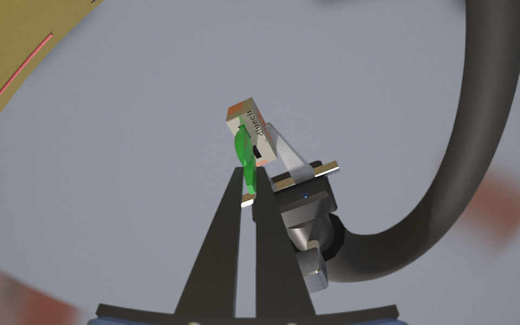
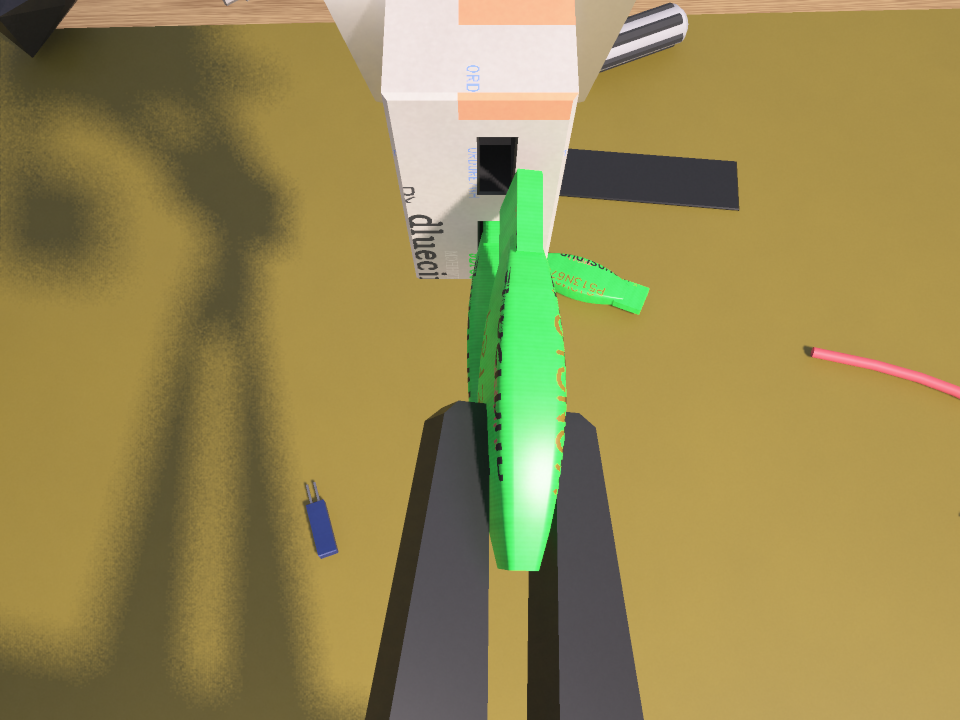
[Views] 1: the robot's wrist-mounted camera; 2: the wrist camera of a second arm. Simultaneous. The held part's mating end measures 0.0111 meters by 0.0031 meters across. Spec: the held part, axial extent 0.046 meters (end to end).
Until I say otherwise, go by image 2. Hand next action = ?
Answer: Tilt the held part's rear end 4.2° to the near side, pivoting on its tip. Turn it 9.6° counterclockwise, as seen from its rear end. Move the held part 3 mm left and 1 mm to the near side. Then push it straight in.
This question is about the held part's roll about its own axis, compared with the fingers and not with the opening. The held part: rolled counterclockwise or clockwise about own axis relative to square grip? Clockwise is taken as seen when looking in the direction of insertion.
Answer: counterclockwise
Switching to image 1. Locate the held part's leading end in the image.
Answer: (252, 154)
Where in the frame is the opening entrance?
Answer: (256, 152)
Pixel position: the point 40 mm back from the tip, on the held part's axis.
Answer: (251, 184)
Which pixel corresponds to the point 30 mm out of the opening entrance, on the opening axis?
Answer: (256, 175)
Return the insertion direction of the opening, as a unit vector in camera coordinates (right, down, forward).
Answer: [-0.03, -0.58, 0.81]
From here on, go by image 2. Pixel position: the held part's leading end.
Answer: (520, 190)
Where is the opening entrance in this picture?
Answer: (496, 167)
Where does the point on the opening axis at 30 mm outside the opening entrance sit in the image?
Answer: (498, 398)
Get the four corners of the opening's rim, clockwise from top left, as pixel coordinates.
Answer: (479, 138), (515, 138), (511, 193), (479, 193)
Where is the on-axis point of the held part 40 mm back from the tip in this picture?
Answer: (517, 515)
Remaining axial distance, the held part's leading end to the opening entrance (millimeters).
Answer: 3 mm
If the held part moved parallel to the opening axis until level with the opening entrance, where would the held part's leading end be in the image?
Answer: (519, 171)
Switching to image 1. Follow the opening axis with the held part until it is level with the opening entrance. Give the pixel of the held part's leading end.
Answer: (252, 152)
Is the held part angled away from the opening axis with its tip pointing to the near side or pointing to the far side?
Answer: far side
